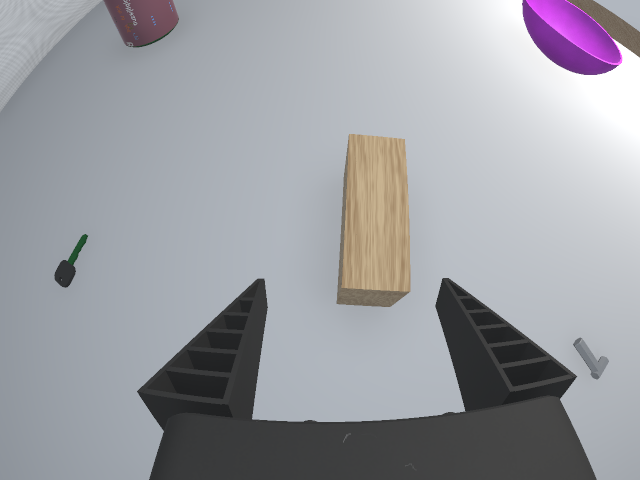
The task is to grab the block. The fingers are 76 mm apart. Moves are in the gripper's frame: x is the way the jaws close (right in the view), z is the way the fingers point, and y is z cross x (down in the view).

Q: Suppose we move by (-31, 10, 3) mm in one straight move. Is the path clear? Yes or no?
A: Yes
